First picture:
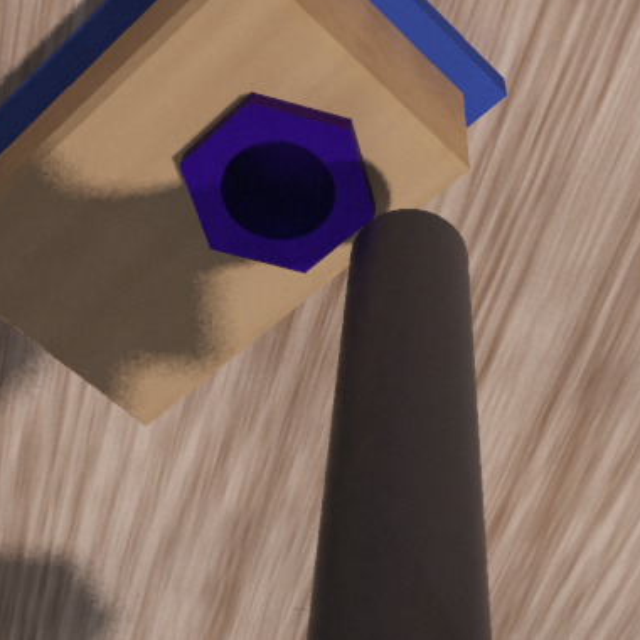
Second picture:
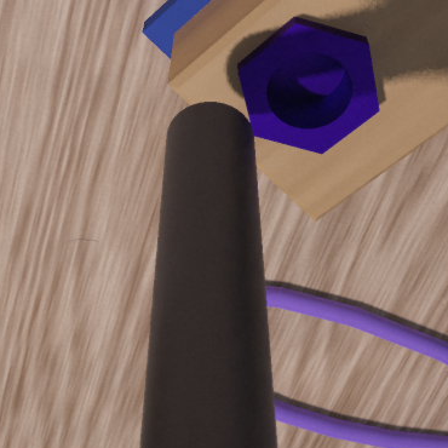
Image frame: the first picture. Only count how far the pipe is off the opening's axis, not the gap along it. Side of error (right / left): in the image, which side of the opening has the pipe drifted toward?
Right
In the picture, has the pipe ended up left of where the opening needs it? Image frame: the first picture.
No
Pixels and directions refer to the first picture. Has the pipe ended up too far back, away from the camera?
No
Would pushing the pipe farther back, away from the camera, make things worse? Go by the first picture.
No
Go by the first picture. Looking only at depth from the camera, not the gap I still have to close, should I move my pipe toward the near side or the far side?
Toward the far side.
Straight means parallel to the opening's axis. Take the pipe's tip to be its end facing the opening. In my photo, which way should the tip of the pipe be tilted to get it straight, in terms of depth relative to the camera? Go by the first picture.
Toward the camera
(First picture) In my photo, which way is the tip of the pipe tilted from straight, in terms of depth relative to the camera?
Away from the camera
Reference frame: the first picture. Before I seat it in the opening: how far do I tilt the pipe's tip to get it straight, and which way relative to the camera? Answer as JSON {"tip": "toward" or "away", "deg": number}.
{"tip": "toward", "deg": 3}
